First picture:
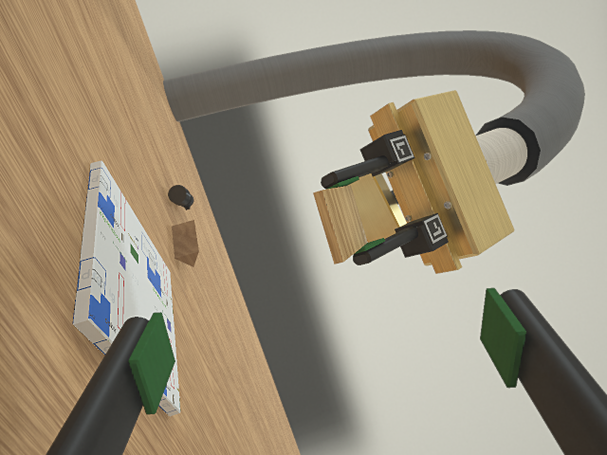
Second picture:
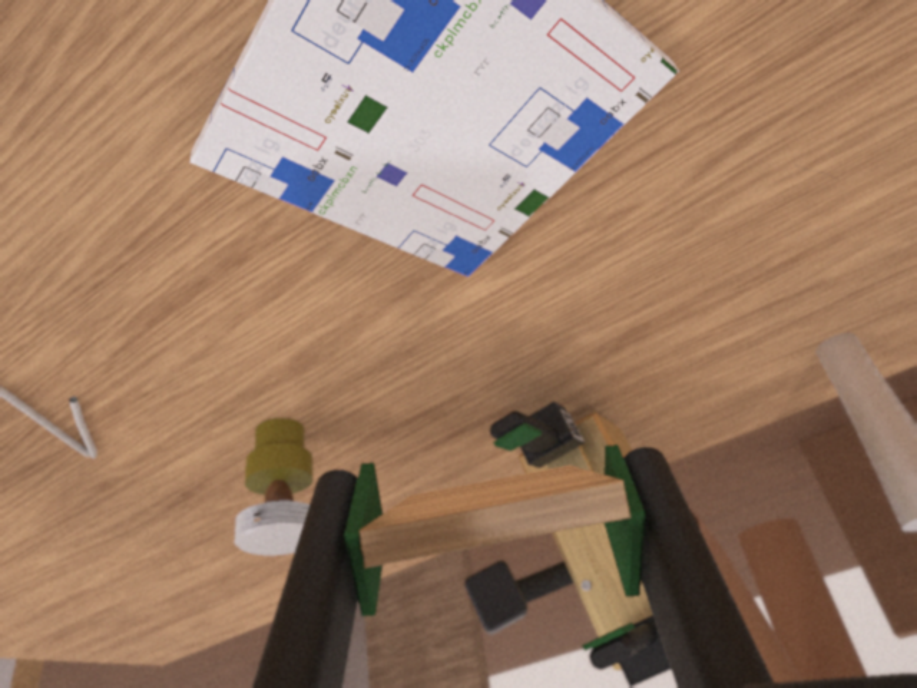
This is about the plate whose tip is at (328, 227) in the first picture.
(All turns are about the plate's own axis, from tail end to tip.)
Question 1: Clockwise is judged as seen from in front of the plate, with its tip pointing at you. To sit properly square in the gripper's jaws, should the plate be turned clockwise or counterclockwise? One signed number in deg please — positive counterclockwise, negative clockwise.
6
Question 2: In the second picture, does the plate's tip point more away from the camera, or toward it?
Away
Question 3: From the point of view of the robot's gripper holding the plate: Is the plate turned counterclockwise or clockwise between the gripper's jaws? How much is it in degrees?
Counterclockwise, 6°
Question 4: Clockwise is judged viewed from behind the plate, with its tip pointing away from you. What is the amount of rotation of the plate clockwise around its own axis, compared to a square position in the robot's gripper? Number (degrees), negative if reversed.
-6
